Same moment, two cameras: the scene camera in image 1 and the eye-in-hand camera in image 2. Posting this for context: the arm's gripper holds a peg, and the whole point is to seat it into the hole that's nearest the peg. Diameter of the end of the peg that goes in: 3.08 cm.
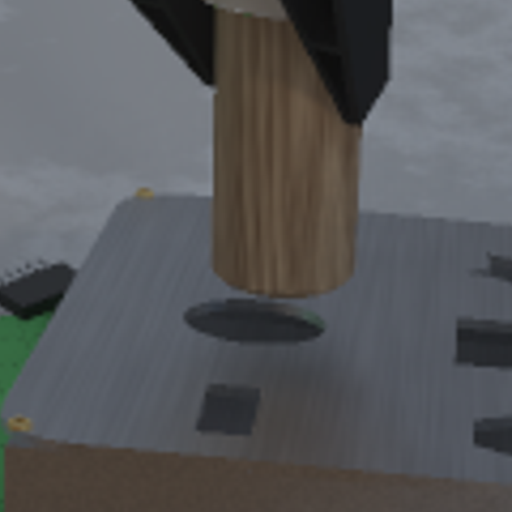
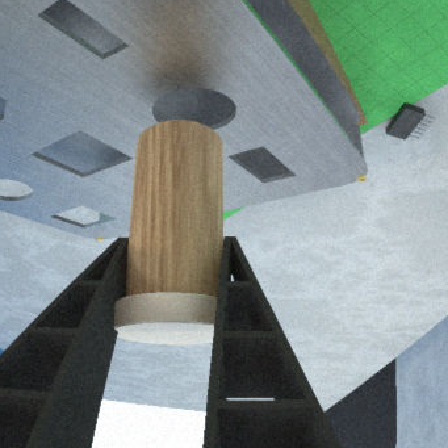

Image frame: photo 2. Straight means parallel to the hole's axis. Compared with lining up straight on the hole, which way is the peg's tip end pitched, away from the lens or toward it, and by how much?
Away from the lens, 5°
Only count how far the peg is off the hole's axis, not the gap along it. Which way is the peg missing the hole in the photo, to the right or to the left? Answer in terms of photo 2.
It's missing it to the left.
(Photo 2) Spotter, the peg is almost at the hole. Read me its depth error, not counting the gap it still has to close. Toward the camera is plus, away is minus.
-1.9 mm
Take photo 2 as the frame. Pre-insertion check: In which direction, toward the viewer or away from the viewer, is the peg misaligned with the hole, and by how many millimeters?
Away from the viewer, 1.9 mm
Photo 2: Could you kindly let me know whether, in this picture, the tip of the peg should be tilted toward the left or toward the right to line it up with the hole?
The tip should be tilted toward the left.
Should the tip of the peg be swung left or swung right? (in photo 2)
It should be swung left.
